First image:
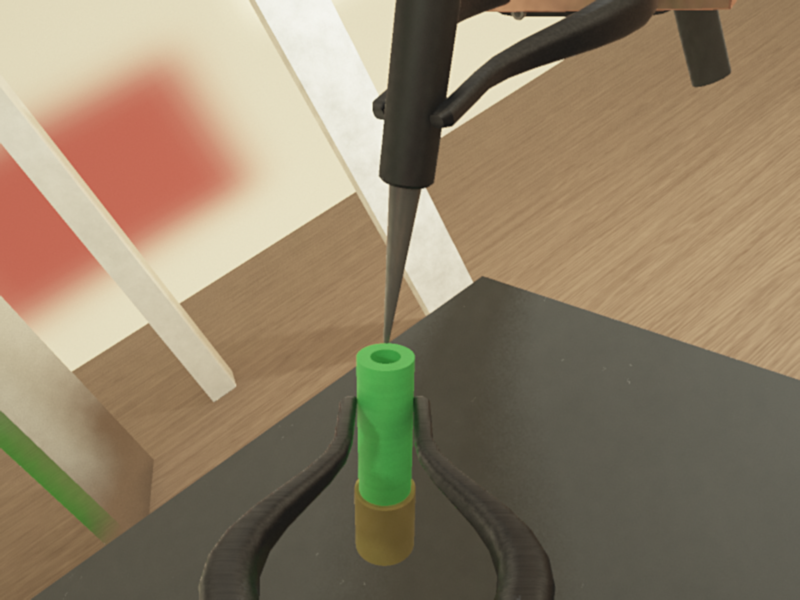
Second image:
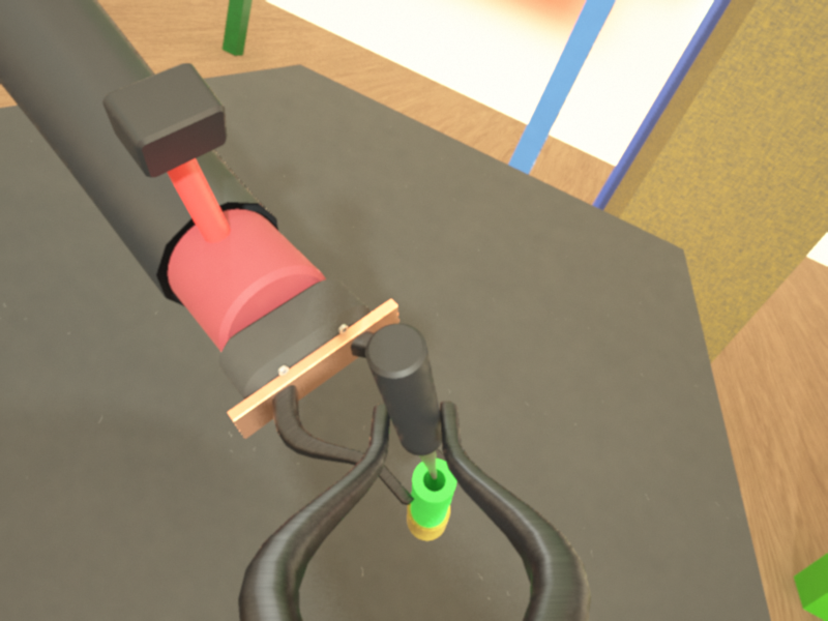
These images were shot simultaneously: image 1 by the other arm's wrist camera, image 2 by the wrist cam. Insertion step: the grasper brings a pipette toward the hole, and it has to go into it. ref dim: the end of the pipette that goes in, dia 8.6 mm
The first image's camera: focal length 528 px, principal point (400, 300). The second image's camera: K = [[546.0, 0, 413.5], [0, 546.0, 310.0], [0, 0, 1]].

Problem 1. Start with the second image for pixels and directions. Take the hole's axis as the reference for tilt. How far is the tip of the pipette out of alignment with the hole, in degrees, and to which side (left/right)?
7.7 degrees, right
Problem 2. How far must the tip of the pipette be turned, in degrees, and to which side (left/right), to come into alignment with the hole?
7.7 degrees, left
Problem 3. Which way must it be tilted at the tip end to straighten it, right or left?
left
